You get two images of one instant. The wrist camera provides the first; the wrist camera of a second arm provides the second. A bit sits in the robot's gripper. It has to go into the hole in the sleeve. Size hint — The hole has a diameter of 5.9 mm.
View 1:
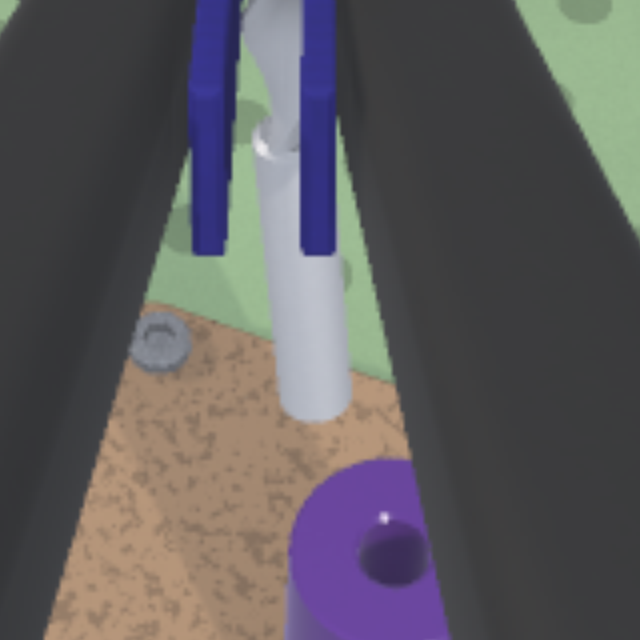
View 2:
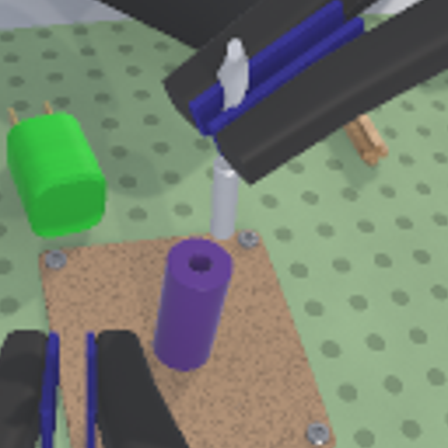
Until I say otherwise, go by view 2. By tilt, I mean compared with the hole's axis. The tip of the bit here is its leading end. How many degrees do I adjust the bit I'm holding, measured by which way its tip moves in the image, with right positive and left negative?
-4°
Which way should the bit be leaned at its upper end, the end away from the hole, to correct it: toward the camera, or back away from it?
Back away from it
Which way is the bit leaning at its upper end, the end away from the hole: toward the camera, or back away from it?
Toward the camera
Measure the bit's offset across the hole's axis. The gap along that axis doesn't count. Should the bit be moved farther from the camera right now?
Yes
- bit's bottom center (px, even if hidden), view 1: [316, 399]
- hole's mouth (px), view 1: [394, 550]
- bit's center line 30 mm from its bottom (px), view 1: [288, 106]
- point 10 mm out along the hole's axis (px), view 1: [401, 491]
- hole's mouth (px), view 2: [200, 262]
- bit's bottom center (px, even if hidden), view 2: [222, 230]
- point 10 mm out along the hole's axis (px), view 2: [205, 237]
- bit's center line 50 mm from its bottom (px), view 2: [232, 93]
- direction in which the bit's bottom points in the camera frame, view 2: [0.10, 0.39, 0.91]
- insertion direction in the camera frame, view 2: [-0.03, 0.56, 0.83]
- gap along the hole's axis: 20.5 mm
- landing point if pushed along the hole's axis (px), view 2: [209, 284]
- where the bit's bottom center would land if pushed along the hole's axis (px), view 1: [308, 526]
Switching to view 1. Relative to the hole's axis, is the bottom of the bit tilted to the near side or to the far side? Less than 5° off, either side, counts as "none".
near side
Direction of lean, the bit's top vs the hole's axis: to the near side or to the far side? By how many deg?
far side, 11°
